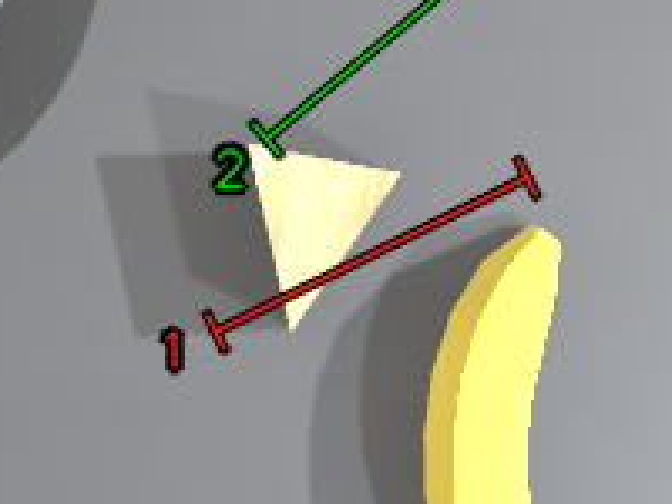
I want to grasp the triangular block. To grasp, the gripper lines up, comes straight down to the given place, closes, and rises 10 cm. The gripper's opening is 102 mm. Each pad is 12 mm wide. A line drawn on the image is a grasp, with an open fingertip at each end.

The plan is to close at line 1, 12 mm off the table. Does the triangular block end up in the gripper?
Yes
